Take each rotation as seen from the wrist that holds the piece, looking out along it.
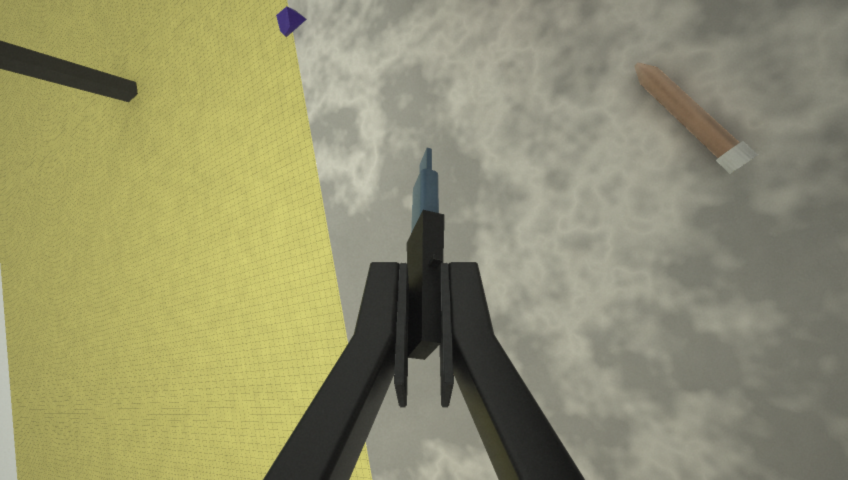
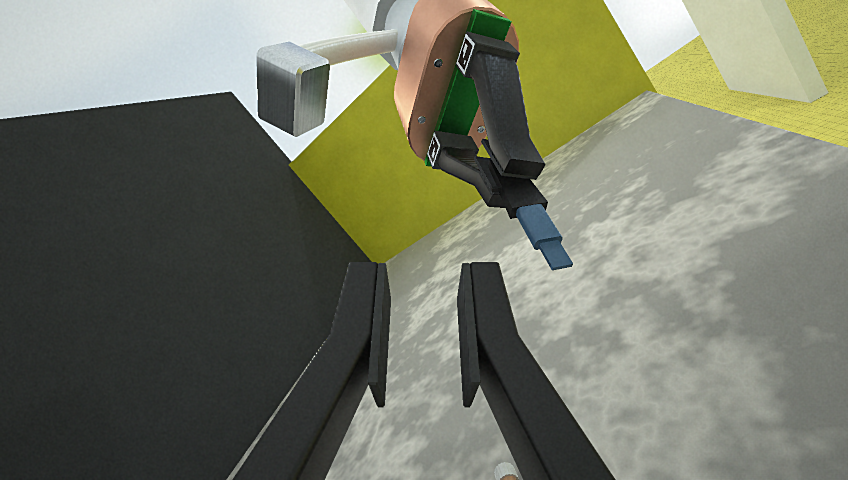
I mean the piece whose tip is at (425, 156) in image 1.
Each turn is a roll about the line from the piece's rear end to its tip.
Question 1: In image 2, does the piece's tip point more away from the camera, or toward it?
Toward
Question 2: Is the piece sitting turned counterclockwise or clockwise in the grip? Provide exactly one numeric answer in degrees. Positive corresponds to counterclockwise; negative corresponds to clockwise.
-18
